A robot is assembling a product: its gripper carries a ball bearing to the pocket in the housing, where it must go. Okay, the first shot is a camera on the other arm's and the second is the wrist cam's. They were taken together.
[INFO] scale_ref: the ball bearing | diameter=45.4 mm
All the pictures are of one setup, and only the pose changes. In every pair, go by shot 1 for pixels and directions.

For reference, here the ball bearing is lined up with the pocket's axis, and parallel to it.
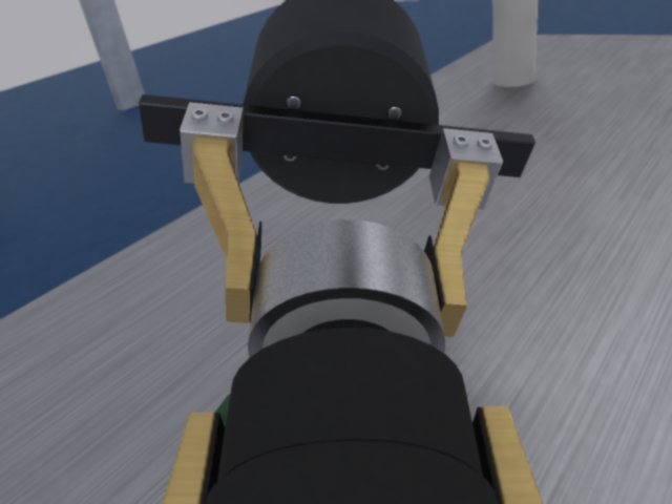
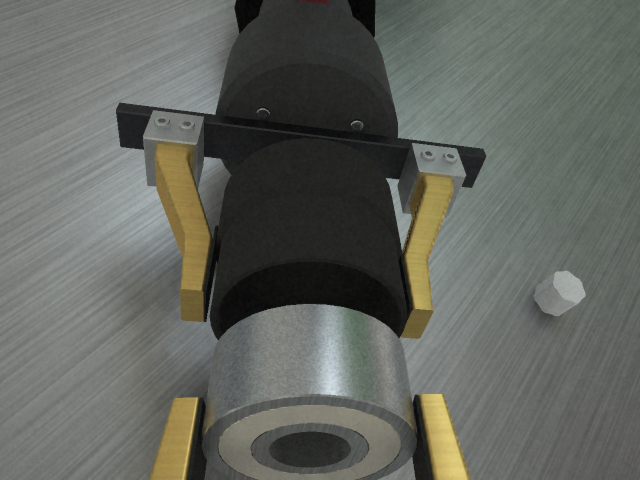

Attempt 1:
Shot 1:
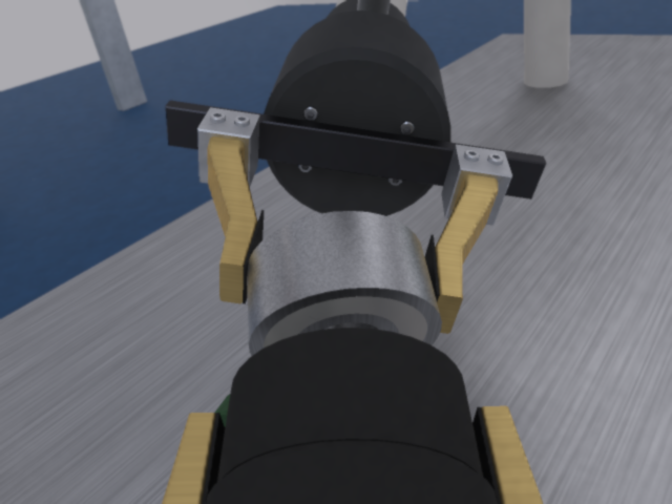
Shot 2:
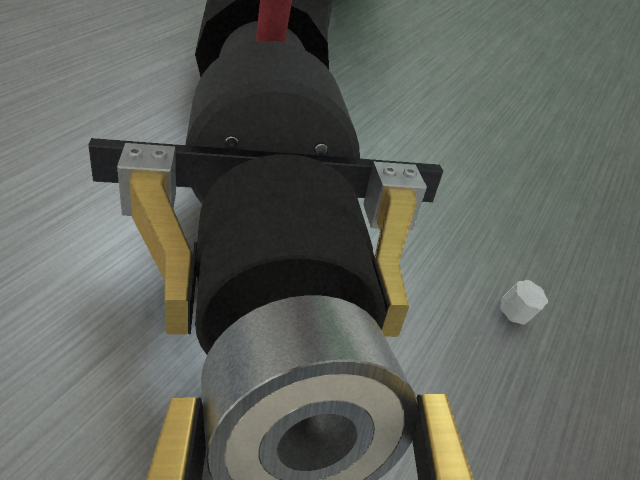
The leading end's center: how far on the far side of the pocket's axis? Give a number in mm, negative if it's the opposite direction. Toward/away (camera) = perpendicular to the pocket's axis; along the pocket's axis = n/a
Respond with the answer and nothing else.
0.0

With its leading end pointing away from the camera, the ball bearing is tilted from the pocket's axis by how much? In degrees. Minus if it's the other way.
9

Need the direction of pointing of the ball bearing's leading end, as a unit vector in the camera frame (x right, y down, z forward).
[0.12, 0.79, -0.60]

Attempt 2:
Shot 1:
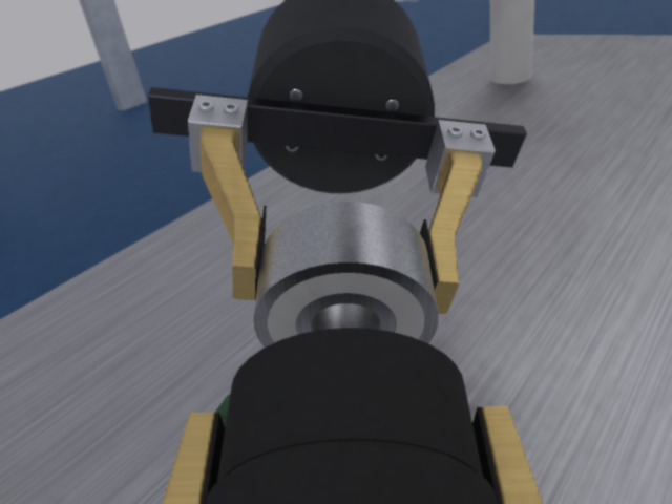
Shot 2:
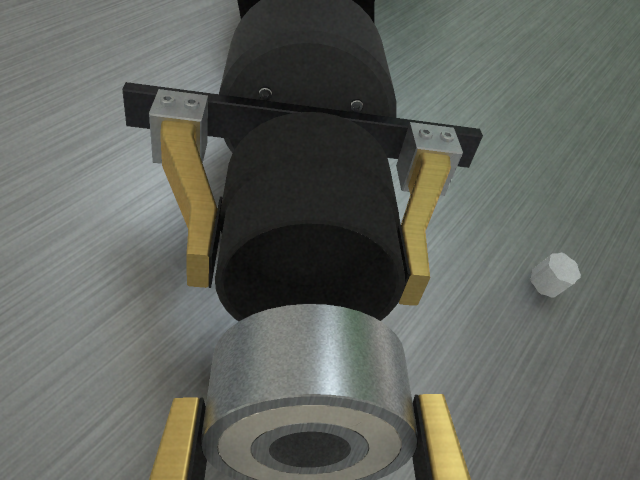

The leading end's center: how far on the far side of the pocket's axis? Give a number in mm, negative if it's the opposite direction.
2.7

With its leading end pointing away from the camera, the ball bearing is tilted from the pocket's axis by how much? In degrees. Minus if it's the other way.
0

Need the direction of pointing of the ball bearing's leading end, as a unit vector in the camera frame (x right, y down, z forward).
[0.01, 0.71, -0.71]
